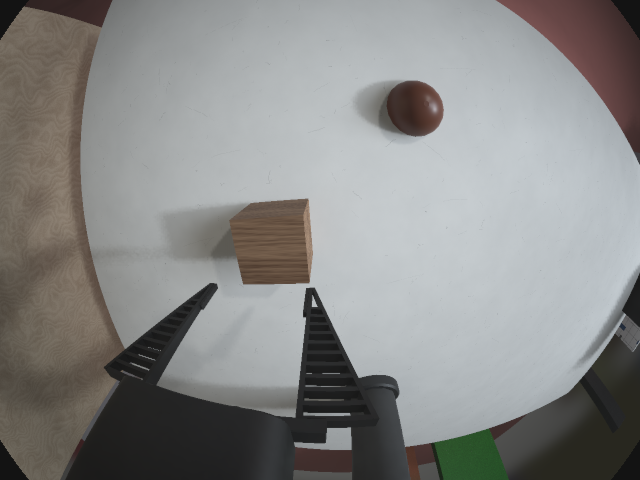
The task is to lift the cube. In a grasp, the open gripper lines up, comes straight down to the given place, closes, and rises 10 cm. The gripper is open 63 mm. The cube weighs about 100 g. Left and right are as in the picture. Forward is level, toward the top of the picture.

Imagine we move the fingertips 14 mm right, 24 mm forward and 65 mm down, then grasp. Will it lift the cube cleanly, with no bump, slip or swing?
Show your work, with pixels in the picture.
Open fingertips: (255, 223) and (326, 223)
Their height above the table: 18 mm
Way in: a finger hits the cube at (241, 236).
Answer: No
